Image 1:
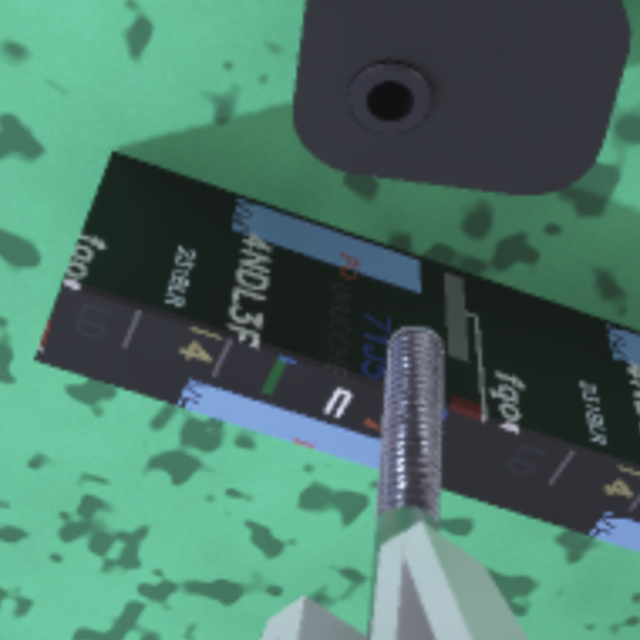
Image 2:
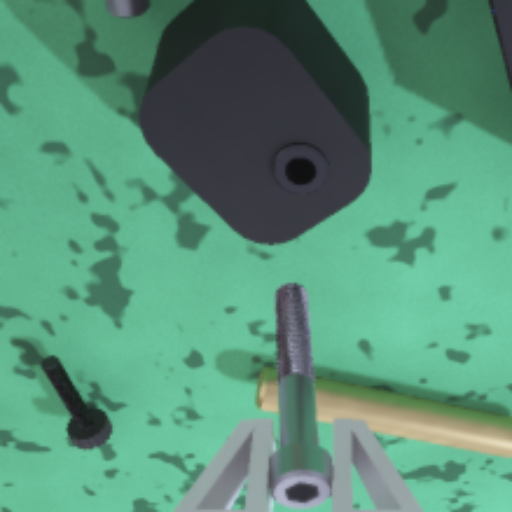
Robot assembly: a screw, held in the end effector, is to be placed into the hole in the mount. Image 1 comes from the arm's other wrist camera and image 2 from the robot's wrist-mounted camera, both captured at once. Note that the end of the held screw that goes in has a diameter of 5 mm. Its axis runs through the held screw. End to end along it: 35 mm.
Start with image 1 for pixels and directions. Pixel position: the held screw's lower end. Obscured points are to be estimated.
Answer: (416, 344)
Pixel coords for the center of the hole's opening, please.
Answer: (390, 101)
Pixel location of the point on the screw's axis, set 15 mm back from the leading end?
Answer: (408, 490)
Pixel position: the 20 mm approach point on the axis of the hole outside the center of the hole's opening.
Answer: (389, 207)
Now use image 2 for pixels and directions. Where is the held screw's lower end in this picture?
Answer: (291, 294)
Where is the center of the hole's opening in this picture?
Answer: (300, 171)
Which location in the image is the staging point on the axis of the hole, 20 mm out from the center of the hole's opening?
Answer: (296, 242)
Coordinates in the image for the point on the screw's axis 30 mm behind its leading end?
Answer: (300, 457)
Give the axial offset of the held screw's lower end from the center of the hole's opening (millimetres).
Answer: 36.6 mm
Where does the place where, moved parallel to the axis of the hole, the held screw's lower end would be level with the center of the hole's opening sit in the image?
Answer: (299, 153)
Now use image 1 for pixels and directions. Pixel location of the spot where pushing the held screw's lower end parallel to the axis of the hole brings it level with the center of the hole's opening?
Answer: (411, 119)
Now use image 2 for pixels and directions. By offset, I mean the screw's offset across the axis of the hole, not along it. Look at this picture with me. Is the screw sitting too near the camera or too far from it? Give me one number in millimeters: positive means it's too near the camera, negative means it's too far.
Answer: +3.5 mm
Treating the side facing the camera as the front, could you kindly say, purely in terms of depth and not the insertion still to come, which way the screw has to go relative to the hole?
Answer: Toward the back
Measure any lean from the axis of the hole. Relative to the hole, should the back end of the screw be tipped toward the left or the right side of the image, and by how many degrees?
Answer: Toward the left side, 4.3 degrees
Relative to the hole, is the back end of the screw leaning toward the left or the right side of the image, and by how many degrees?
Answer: Toward the right side, 4.3 degrees
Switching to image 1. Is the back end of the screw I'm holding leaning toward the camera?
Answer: No.
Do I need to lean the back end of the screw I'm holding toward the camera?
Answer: Yes.
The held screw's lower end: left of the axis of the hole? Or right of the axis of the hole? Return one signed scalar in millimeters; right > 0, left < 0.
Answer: 2.5
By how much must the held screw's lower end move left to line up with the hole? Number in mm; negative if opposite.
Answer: 2.5
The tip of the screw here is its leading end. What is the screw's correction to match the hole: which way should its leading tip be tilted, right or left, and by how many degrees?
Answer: Left, 3.0 degrees
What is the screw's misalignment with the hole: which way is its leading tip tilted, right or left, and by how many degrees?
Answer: Right, 3.0 degrees
